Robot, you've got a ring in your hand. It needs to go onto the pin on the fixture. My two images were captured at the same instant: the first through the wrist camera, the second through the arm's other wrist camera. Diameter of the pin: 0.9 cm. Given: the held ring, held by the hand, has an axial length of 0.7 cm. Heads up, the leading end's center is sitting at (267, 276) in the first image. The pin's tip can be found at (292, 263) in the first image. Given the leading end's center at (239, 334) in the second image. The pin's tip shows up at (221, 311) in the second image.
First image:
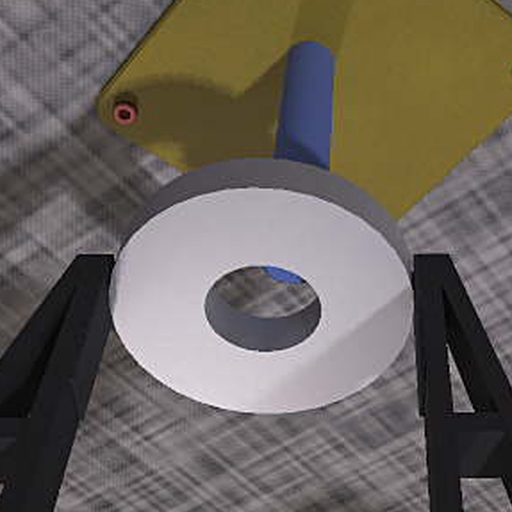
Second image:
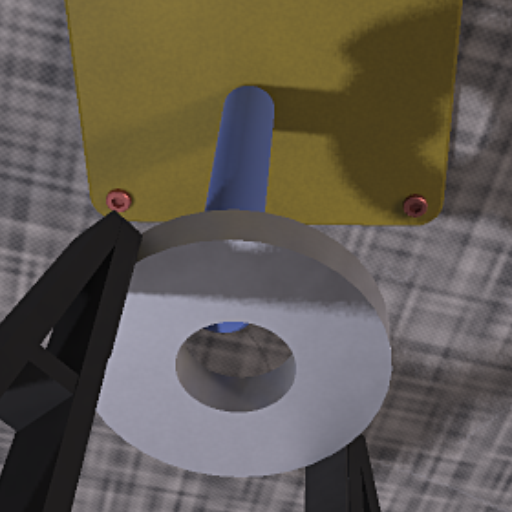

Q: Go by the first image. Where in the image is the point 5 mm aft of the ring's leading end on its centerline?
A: (264, 300)
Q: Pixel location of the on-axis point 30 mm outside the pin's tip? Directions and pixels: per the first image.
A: (277, 432)
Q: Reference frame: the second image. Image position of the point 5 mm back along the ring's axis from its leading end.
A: (237, 359)
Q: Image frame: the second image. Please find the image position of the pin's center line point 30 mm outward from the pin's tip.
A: (197, 483)
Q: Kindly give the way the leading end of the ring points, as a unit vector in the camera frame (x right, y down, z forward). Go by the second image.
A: [-0.04, -0.57, 0.82]
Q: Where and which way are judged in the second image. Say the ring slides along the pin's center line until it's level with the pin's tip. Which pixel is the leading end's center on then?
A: (241, 324)
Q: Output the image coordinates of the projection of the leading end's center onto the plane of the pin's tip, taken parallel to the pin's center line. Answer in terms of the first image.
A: (268, 266)
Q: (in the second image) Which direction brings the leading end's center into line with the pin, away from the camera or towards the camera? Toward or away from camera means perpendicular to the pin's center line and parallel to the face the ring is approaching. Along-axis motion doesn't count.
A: Towards
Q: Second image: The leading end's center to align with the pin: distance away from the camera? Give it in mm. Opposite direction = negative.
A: -2
